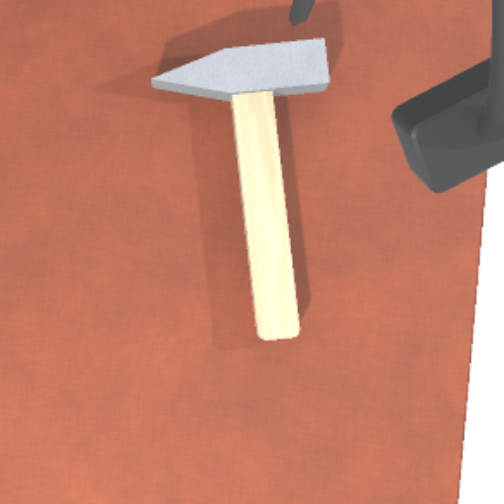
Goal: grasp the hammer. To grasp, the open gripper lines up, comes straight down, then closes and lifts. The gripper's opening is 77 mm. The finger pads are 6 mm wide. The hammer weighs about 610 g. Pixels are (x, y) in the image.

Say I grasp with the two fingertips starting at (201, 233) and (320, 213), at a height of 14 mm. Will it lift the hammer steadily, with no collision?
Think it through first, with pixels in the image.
Way in: clear.
The fingers overlap it by 7 mm from their tips.
Width at the pads: 25 mm
Once gripped, the pads press on it about 5° from head-on.
Weight: about 610 g
Center of mass: (255, 84), 89 mm horizontally from the middle of where it's gripped
That's more twist than the pads can resist.
Answer: No.
